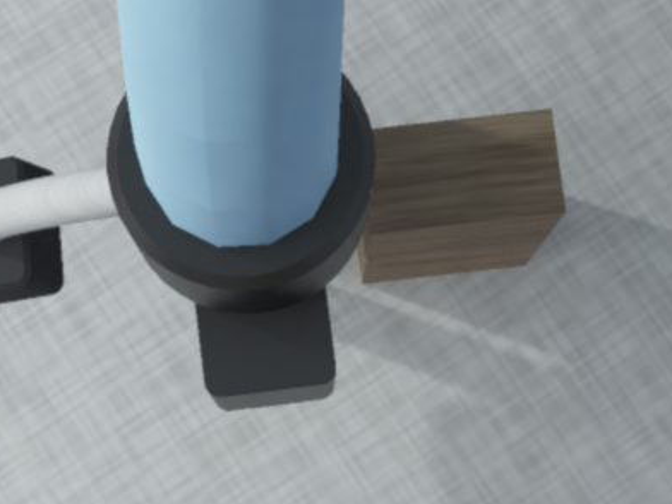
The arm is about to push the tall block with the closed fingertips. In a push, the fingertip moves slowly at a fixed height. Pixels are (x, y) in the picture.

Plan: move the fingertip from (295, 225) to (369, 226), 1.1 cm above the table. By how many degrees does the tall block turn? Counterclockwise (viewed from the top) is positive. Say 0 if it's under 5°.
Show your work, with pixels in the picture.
In the picture, it goes mostly right.
The center of mass is at (449, 203). Projected to the push's height, it's at (440, 225).
The push's line passes through the center of mass.
Pushing right, through the center of mass, slides it with almost no turn.
Answer: 0
